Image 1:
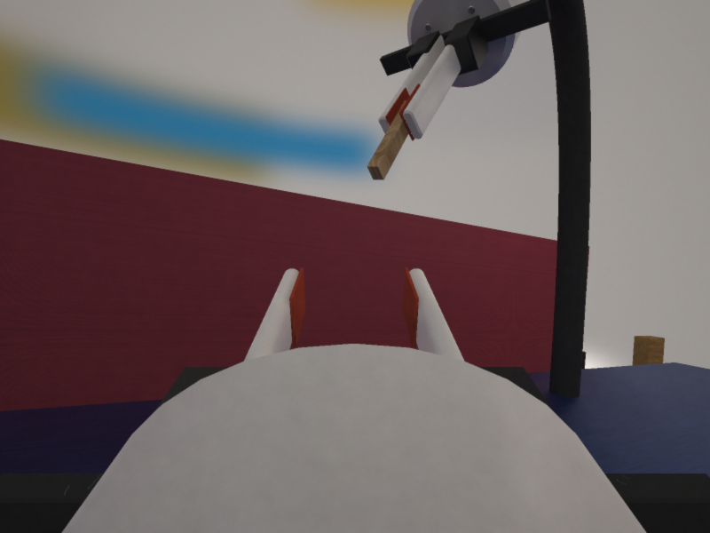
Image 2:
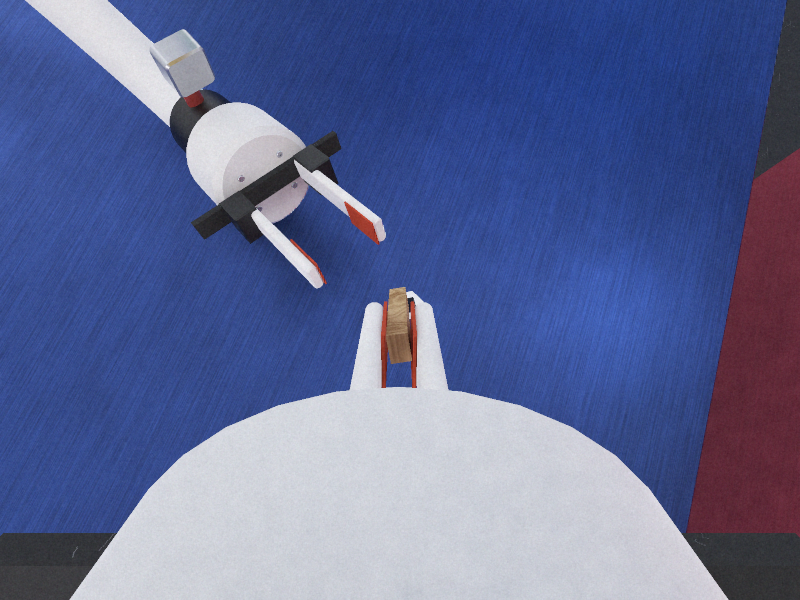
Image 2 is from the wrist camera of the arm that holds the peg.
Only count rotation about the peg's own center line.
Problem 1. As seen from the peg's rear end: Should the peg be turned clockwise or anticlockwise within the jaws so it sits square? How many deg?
9.4° clockwise
